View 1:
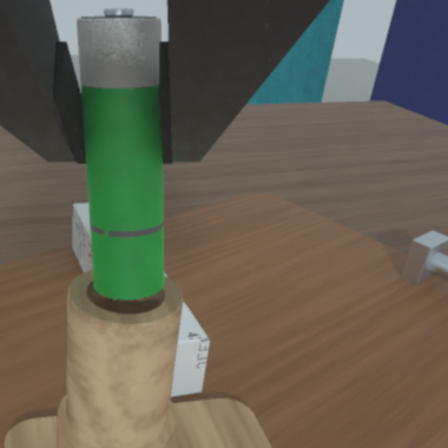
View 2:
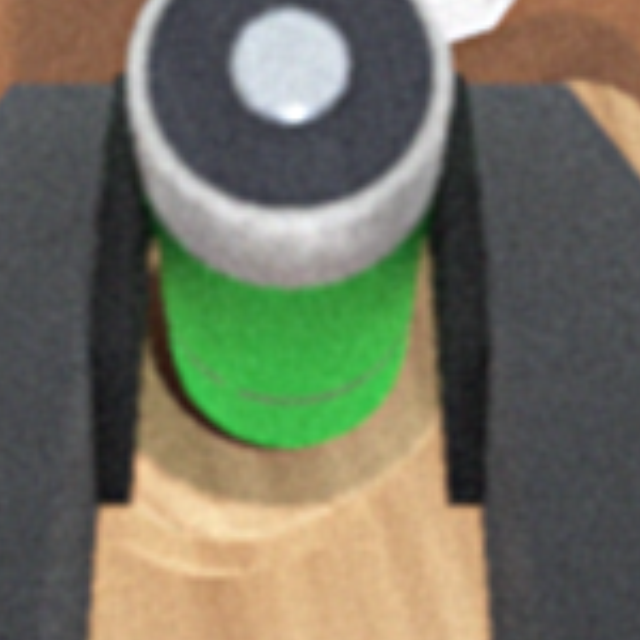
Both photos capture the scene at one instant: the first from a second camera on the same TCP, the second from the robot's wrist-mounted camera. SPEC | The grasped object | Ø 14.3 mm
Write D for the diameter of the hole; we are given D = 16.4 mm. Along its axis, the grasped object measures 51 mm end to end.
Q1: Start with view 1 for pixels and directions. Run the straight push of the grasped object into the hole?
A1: Not yet. Tilt the grasped object's tail end 6° to the right and 6° nearer to the camera, pivoting on its leading end. Shift the grasped object 0.12 cm further from the camera. Then push it straight in.
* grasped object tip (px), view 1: [129, 285]
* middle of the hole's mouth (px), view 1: [126, 292]
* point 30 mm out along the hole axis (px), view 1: [135, 152]
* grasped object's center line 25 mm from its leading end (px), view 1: [124, 164]
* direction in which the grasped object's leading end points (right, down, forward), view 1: [0.00, 0.90, 0.43]
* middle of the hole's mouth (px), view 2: [276, 318]
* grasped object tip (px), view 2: [289, 333]
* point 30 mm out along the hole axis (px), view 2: [334, 243]
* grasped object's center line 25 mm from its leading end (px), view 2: [289, 223]
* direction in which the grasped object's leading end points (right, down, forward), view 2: [0.00, 0.32, 0.95]
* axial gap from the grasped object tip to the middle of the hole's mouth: 0.24 cm
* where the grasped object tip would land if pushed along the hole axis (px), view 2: [285, 338]
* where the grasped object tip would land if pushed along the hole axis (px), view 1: [128, 295]
